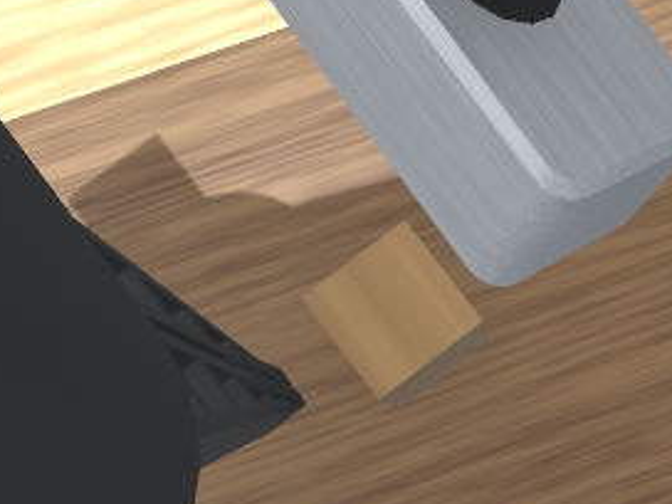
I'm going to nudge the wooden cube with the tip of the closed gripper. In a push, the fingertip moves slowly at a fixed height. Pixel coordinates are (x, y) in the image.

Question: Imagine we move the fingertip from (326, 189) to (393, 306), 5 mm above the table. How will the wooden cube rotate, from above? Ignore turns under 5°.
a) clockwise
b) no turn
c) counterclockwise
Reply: b
